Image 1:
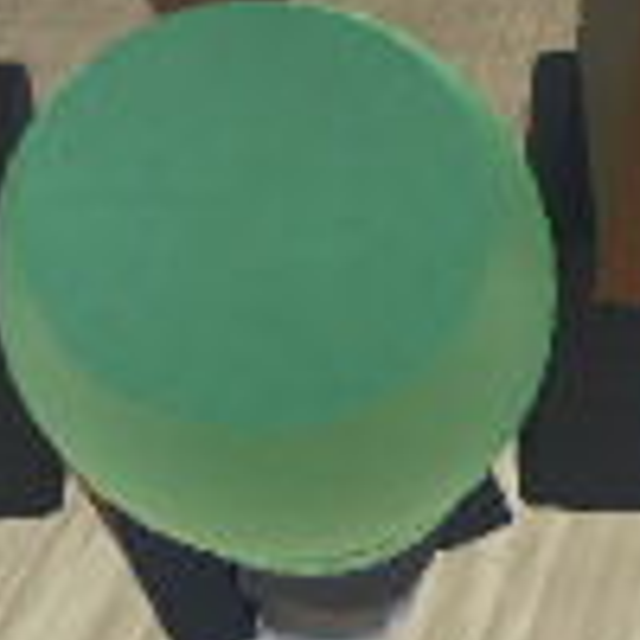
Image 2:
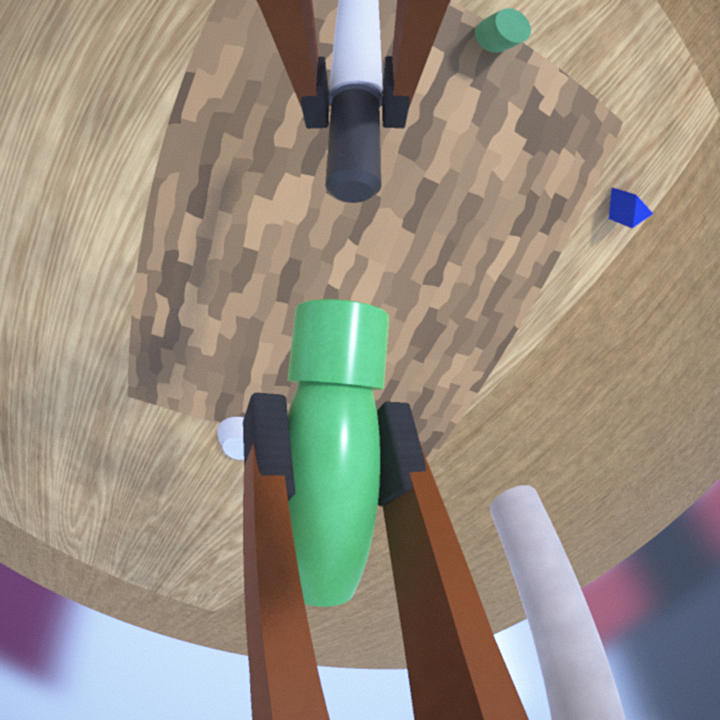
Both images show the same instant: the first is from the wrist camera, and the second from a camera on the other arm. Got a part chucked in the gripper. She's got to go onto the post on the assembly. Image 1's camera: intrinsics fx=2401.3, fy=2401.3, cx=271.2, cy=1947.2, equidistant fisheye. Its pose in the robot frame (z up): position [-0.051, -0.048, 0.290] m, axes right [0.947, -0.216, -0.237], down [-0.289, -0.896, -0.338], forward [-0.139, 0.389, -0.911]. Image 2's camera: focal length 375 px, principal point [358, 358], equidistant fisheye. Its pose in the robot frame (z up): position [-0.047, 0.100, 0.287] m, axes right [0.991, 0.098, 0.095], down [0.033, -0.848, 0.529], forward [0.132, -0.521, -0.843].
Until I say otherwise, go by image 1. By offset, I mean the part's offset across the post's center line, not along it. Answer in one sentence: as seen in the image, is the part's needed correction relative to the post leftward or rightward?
Its needed correction is rightward.

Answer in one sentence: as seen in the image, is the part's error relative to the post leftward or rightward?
Its error is leftward.

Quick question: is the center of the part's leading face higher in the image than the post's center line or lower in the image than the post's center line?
Higher

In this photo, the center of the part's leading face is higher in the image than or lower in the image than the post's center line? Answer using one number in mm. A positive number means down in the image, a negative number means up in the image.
-2

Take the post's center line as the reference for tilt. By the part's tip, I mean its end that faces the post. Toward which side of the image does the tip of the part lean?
Right

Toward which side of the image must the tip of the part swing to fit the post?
Left

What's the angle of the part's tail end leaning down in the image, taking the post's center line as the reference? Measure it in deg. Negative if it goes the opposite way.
3

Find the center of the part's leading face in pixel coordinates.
[308, 407]

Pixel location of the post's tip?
[342, 513]

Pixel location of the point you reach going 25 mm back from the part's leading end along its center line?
[292, 349]

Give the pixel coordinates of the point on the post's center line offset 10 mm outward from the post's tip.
[348, 495]

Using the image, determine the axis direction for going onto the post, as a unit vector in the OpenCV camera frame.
[-0.01, -0.46, 0.89]

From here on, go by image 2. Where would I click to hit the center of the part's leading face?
[342, 312]

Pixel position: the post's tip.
[353, 192]

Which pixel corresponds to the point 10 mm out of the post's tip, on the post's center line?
[352, 227]

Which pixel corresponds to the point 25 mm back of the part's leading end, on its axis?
[331, 435]

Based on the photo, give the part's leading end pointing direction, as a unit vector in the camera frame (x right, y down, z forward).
[0.08, -0.99, 0.13]

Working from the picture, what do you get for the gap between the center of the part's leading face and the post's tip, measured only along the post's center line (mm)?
31

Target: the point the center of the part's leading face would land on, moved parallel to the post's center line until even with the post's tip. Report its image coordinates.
[345, 184]

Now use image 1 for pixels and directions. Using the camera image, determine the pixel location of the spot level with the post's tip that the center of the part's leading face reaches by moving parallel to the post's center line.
[297, 480]
